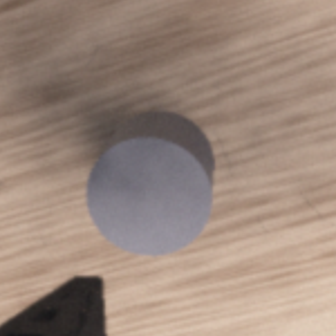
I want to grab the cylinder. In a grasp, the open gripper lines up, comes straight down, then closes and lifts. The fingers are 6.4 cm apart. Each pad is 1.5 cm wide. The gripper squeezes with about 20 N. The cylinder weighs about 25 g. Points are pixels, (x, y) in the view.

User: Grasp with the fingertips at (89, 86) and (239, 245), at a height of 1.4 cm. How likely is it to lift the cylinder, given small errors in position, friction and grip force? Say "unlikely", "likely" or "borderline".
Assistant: likely
